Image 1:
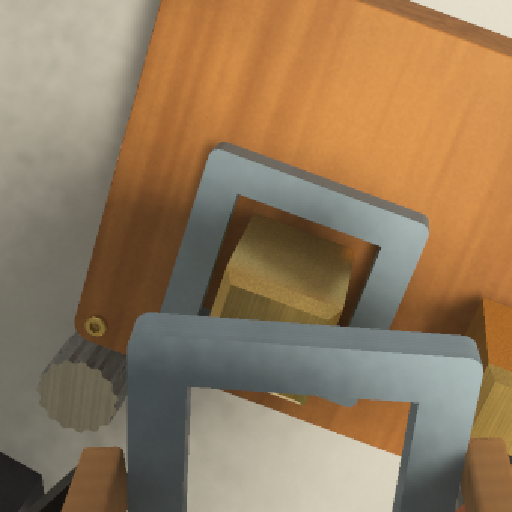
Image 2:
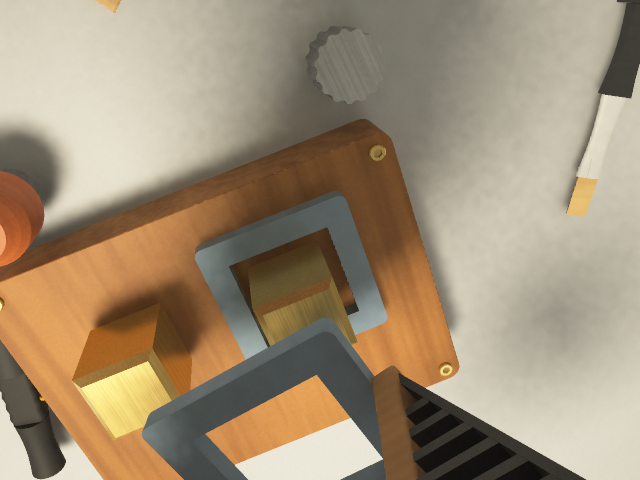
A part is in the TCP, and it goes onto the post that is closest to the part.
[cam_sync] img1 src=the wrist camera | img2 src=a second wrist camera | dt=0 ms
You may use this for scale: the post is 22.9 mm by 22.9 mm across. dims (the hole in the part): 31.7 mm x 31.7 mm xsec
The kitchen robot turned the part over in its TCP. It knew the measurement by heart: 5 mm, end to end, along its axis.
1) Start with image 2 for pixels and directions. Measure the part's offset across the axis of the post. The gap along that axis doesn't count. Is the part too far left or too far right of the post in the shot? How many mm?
Left, 9 mm

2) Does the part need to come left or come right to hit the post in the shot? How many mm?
Right, 9 mm

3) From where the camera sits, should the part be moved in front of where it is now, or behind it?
in front

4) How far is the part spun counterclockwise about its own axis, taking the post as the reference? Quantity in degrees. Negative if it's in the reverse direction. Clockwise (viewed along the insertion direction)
13

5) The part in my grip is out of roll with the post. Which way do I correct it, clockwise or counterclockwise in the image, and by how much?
Clockwise, by 13°.

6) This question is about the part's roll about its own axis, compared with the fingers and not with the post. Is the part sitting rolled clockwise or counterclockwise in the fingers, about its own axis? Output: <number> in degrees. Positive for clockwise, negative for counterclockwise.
7

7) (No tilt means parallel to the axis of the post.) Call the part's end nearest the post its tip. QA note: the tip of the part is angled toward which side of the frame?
Right

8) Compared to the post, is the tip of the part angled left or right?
Right.
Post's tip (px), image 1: (264, 343)
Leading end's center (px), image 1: (295, 454)
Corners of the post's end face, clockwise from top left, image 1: (231, 284), (328, 320), (296, 400), (203, 366)
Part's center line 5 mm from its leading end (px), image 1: (294, 480)
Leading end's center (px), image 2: (295, 439)
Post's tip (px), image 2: (307, 329)
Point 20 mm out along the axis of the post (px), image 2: (320, 374)
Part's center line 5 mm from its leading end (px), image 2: (294, 456)
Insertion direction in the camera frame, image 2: [-0.17, -0.39, 0.91]
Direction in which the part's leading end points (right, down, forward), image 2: [-0.01, -0.41, 0.91]
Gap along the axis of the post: 32 mm
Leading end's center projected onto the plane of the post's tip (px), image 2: (280, 357)
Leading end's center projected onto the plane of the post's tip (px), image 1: (323, 340)

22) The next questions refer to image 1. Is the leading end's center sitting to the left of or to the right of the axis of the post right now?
Right
